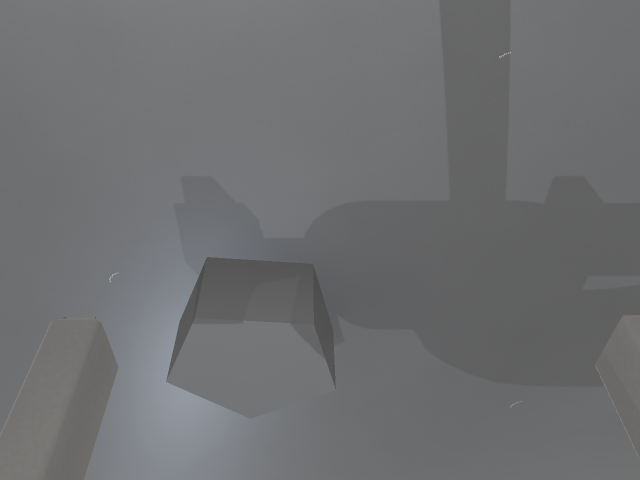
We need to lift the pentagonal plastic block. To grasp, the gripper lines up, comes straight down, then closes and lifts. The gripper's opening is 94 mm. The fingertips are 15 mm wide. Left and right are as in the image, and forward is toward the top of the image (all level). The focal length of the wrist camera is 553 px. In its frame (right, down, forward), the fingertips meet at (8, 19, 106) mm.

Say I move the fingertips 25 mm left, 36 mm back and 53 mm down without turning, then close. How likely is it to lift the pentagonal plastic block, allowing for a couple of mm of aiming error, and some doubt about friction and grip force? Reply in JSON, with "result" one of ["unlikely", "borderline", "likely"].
{"result": "borderline"}
